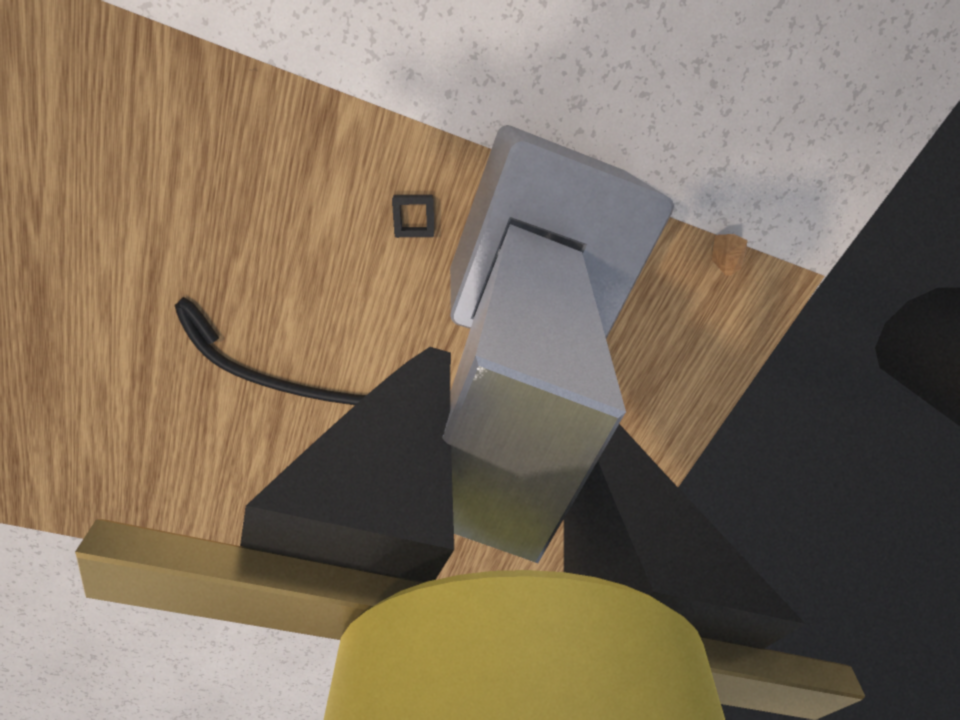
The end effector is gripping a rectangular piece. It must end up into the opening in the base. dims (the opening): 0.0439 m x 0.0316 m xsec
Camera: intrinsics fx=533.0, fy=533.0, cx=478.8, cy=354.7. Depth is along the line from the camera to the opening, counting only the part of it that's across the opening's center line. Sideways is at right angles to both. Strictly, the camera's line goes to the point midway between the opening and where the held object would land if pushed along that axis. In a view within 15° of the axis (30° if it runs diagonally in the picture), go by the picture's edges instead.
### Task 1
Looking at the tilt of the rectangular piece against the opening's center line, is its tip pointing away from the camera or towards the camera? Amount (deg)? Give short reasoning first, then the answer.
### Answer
Tip at [525, 286]
50 mm back along its center line: [521, 333]
If it were straight, that would be at [545, 343]
The difference has a component of 15.6 px towards the camera
At about 2.76 px/mm, that's 15.6 / 2.76 = 5.7 mm
Its back end leans asin(5.7 / 50) = 7° that way, so its tip points away from the camera
So: Away, 7°

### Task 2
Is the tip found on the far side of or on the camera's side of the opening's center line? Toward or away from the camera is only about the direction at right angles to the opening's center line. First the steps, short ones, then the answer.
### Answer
Tip at [525, 286], opening at [527, 282]
Gap along the axis ≈ 4.9 mm
Pushed straight in, it lands at [524, 281]
Its miss has a component of 1.8 px towards the camera
Scale that way ≈ 2.26 px/mm
Offset = 1.8 / 2.26 = 0.8 mm
So: Camera's side

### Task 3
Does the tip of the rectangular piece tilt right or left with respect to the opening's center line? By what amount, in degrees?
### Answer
Right, 7°
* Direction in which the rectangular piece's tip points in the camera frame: [0.11, -0.42, 0.90]
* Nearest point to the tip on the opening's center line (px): [528, 286]
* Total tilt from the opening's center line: 10°
